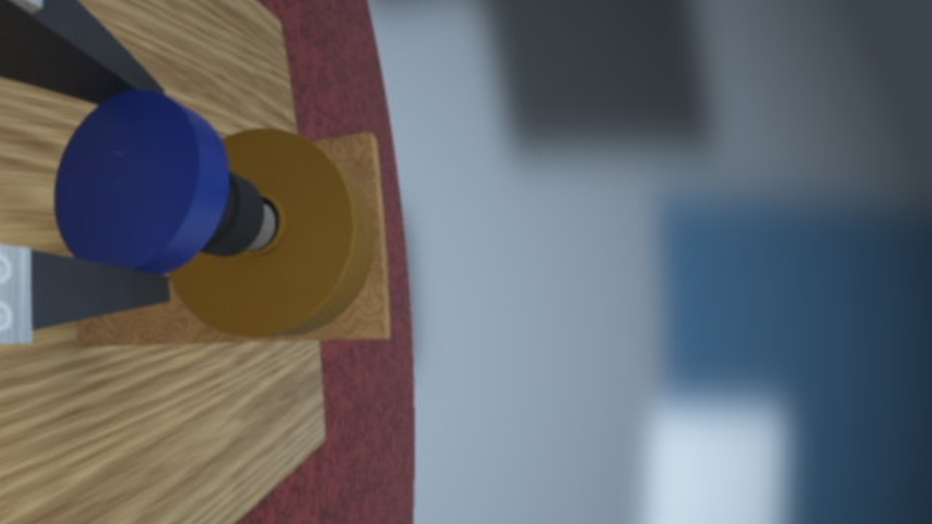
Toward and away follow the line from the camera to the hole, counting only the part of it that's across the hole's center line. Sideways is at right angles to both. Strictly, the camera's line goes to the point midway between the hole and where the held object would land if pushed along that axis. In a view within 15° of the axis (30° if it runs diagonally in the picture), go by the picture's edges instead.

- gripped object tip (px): (252, 225)
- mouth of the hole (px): (253, 222)
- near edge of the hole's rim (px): (277, 231)
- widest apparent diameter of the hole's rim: 56 px
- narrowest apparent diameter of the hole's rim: 49 px
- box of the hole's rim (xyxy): [228, 195, 279, 250]
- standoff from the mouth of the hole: 2.3 mm
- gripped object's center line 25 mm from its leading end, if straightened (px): (219, 213)
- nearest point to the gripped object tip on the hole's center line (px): (250, 221)
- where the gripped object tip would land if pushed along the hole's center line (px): (255, 226)
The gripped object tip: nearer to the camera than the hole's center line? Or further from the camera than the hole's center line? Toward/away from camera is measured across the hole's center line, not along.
nearer
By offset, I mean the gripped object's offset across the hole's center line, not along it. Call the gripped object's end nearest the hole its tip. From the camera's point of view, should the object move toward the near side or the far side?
Toward the far side.
